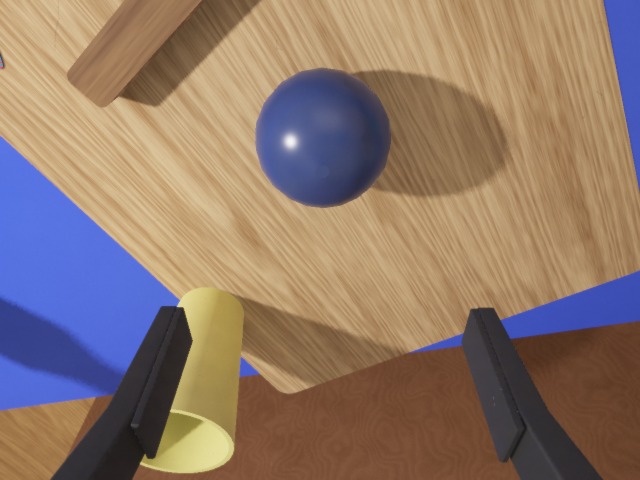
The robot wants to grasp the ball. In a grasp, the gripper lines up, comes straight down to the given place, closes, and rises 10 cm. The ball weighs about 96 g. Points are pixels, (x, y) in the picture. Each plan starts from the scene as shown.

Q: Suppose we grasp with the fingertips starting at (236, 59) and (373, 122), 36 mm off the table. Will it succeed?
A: No.

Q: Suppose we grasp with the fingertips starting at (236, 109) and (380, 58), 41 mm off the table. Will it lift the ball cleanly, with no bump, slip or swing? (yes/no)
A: no
